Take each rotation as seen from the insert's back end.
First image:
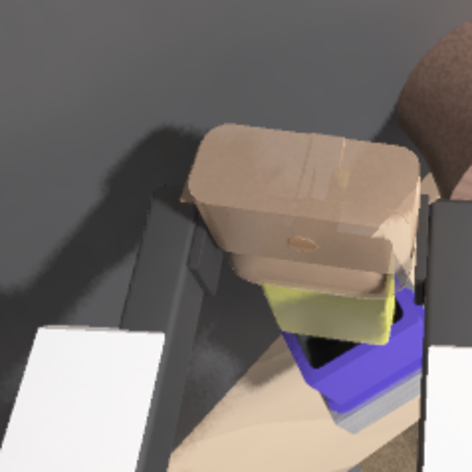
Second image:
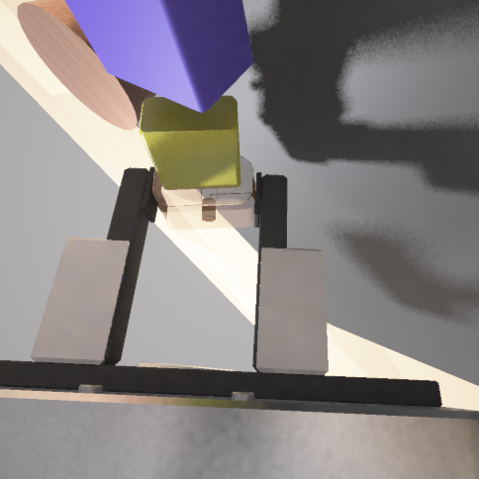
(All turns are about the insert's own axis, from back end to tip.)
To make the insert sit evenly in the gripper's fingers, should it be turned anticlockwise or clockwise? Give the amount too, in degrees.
5.6 degrees anticlockwise

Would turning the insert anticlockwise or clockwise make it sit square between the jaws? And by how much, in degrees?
5.6 degrees anticlockwise
